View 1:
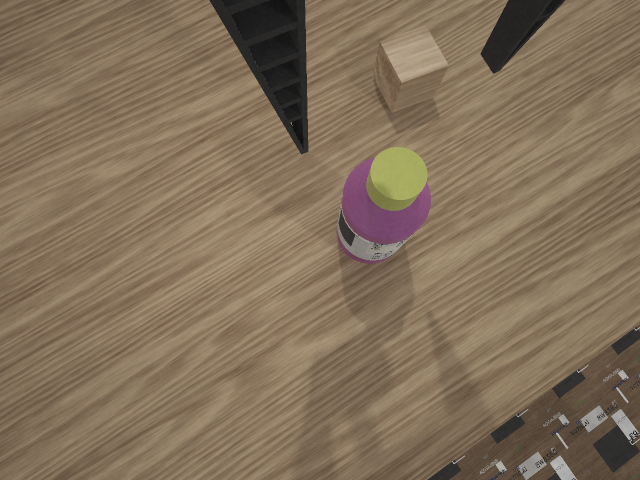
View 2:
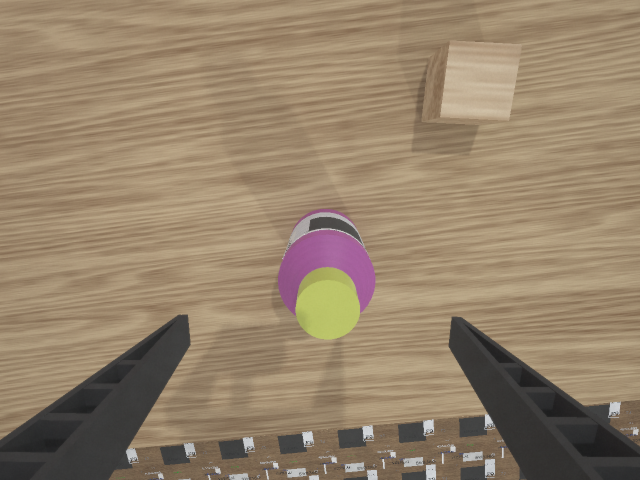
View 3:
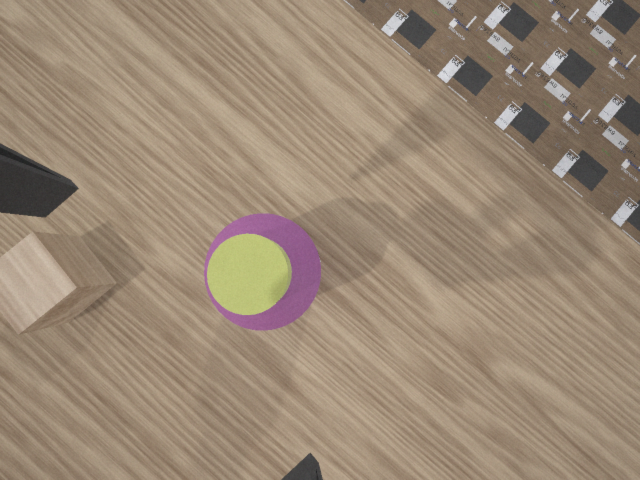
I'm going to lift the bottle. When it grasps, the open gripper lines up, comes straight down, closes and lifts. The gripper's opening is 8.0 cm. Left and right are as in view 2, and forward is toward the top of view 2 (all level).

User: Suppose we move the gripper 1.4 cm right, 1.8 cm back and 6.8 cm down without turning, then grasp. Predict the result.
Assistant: It's held firmly, and lifts cleanly.

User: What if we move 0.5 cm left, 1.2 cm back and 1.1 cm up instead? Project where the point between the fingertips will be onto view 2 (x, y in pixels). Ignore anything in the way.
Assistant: (303, 386)

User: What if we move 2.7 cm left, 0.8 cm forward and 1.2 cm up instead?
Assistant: (217, 327)
